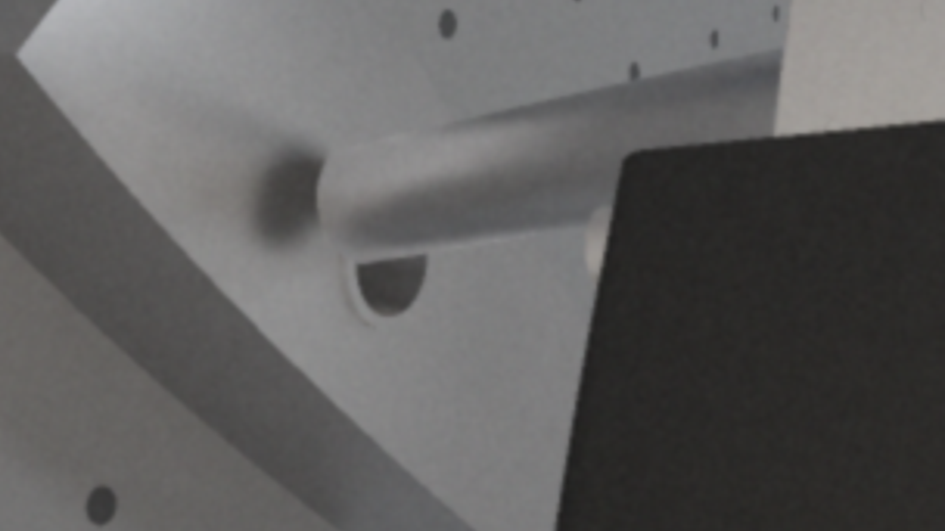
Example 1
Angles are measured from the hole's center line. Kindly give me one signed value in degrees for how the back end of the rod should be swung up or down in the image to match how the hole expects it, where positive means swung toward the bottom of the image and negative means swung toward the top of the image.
+12°
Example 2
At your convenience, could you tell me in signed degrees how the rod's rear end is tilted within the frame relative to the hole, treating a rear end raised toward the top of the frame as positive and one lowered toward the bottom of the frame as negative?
+12°
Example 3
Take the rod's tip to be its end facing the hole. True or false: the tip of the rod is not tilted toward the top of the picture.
True
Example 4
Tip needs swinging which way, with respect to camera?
Toward the camera.
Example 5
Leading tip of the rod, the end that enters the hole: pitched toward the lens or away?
Away
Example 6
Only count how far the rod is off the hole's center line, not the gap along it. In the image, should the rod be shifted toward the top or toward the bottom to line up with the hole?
Toward the bottom
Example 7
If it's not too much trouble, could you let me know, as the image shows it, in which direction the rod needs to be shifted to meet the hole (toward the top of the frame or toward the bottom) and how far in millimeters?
Toward the bottom of the frame, 5.2 mm
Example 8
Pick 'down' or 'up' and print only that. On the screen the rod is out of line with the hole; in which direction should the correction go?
down
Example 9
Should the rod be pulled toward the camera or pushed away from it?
pushed
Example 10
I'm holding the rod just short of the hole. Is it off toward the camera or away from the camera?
It's off toward the camera.
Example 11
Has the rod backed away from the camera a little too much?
No
